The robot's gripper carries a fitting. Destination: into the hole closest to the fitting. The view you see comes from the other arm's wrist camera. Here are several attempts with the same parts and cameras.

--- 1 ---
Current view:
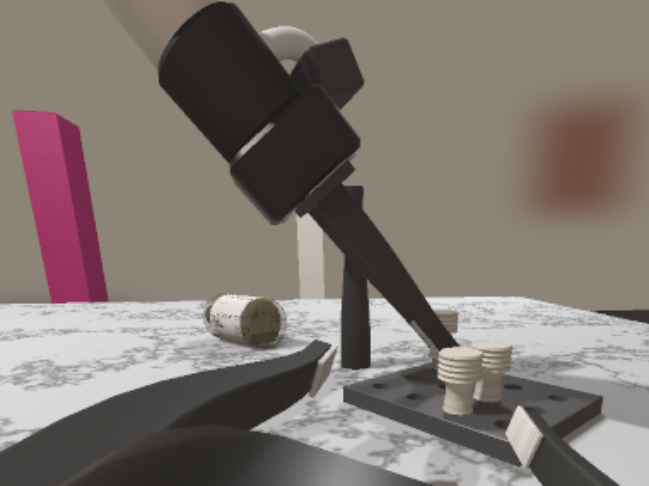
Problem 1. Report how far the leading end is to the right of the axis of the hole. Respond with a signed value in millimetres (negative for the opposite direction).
0.0
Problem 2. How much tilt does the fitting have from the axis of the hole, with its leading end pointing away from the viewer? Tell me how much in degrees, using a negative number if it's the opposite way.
0
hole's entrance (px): (439, 369)
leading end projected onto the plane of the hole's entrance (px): (439, 369)
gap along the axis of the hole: 0.1 mm

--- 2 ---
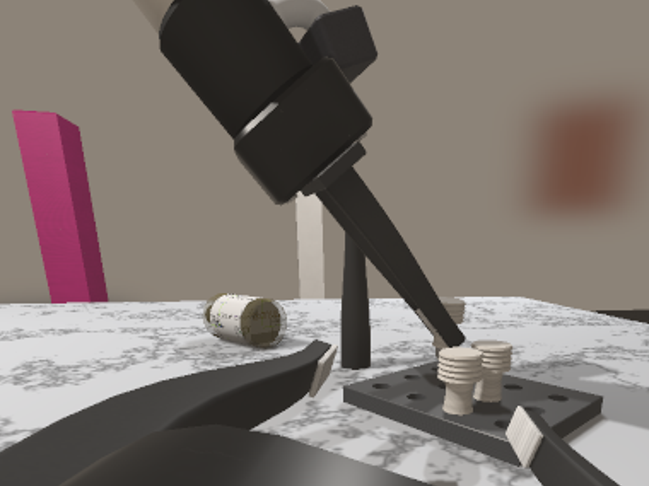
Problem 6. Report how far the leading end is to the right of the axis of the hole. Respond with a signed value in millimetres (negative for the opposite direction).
+1.5
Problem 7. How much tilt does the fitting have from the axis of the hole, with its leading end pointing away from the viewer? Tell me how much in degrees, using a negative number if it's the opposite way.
+4
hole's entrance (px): (439, 369)
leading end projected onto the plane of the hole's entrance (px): (441, 369)
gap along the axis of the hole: 7.7 mm

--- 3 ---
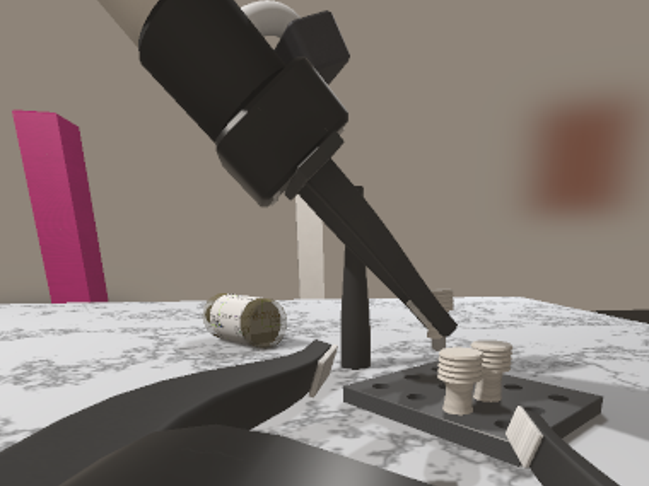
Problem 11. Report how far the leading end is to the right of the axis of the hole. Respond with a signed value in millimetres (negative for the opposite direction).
-0.8
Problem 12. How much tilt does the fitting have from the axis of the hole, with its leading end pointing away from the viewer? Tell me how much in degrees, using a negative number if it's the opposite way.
-3
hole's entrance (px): (439, 369)
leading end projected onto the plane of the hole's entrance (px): (437, 369)
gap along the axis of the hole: 13.3 mm
